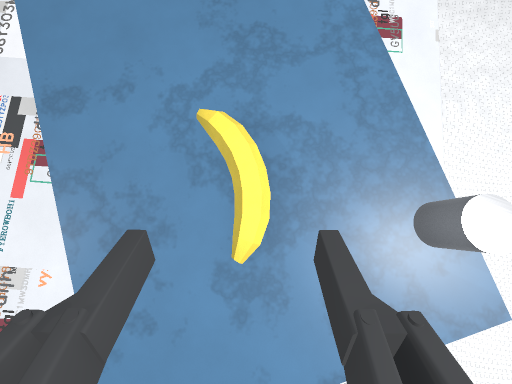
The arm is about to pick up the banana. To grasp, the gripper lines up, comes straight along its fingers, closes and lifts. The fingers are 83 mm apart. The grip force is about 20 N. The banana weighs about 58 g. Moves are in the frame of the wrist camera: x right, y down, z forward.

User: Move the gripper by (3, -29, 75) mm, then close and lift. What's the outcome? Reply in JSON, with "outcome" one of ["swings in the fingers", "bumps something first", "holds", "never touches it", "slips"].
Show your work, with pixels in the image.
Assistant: Open fingertips: (195, 190) and (296, 190)
Their height above the table: 14 mm
Way in: clear.
The fingers overlap it by 22 mm from their tips.
Width at the pads: 29 mm
Once gripped, the pads press on it head-on.
Weight: about 58 g
Center of mass: (241, 175)
The pads can hold that.
Answer: {"outcome": "holds"}
